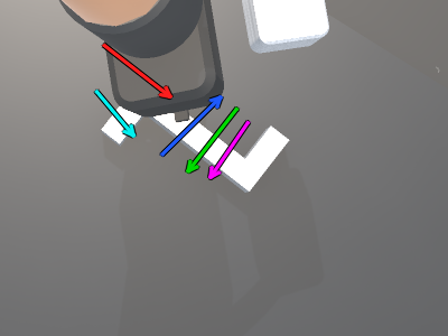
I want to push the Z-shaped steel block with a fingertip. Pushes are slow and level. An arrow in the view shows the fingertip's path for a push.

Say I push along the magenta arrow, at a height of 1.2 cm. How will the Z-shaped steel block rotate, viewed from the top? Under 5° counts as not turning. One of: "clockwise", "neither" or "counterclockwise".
clockwise
